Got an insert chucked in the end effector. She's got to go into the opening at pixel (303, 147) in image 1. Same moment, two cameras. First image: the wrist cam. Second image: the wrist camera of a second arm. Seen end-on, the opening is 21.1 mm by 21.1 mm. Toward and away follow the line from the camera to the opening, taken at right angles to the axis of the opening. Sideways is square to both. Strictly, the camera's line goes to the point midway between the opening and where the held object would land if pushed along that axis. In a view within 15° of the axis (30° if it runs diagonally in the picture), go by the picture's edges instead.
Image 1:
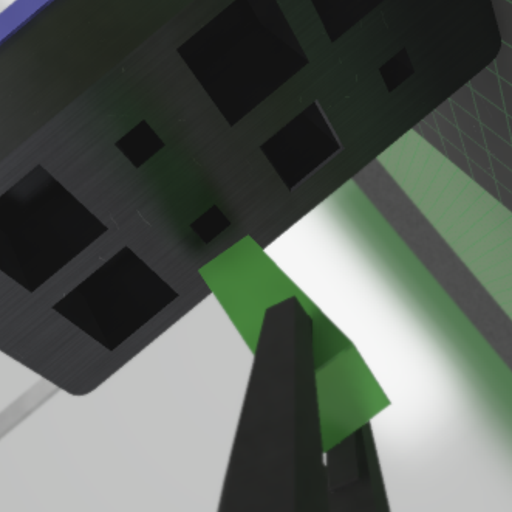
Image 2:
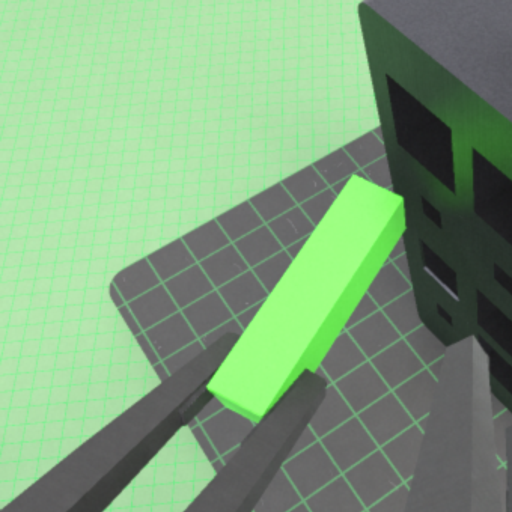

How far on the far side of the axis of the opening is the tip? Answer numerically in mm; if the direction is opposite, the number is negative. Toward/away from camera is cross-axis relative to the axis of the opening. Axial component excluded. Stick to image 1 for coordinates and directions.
11.5
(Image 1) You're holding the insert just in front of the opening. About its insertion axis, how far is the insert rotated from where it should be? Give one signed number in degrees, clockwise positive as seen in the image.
+5.9°
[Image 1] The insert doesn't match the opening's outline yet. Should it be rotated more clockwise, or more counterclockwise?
It should be rotated more counterclockwise.
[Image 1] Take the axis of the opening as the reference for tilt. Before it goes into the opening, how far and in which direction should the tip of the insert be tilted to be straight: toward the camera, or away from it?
20.9° toward the camera
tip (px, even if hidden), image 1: (238, 275)
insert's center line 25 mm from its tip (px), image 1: (260, 302)
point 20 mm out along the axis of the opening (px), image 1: (335, 178)
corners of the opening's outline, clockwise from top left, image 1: (262, 147), (315, 102), (341, 148), (291, 189)
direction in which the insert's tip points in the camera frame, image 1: [-0.32, -0.37, 0.87]
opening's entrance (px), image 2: (438, 270)
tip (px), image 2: (380, 201)
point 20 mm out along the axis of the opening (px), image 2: (401, 298)
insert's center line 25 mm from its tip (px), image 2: (344, 256)
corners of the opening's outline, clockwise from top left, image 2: (419, 239), (454, 272), (457, 299), (424, 267)
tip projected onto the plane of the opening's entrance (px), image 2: (405, 183)
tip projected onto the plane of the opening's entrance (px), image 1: (224, 255)
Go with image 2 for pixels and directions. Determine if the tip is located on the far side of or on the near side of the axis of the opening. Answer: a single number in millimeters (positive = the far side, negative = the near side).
-28.3
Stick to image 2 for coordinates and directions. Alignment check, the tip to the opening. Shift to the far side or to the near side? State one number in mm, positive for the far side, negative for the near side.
28.3
